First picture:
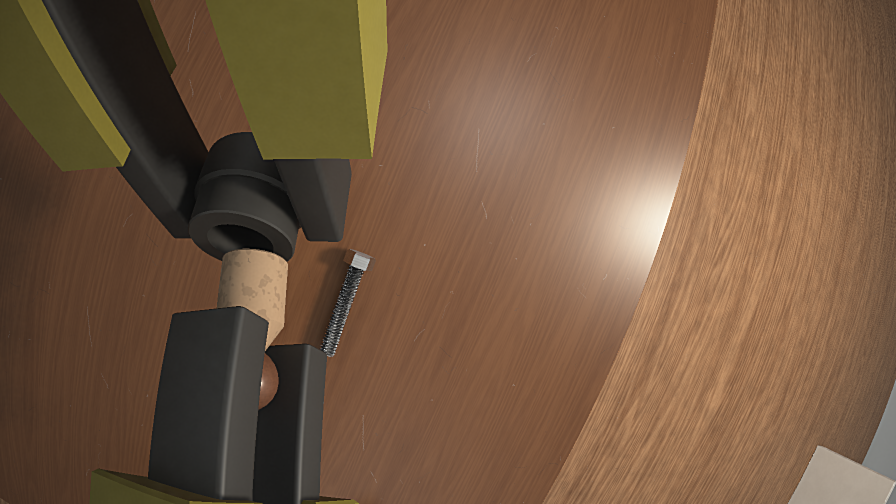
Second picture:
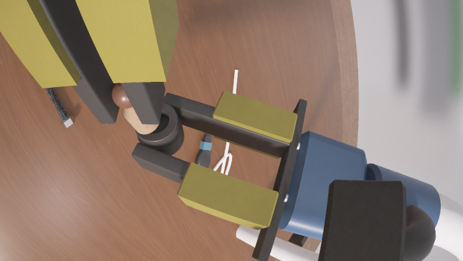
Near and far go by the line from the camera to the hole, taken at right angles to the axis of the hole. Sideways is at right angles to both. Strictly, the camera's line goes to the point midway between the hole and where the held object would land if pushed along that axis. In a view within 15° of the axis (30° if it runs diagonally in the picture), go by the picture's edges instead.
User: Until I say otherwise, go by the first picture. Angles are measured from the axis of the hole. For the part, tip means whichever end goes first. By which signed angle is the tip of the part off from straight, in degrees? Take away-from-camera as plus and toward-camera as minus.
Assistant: -5°
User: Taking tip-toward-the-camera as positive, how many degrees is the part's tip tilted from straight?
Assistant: 5 degrees
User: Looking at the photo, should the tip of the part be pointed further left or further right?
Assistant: It should be pointed further right.
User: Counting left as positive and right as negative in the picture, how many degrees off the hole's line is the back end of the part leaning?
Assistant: -6°
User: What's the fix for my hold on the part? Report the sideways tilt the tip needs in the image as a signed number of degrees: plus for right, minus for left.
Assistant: 6°
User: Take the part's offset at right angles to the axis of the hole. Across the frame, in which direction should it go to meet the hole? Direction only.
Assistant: left
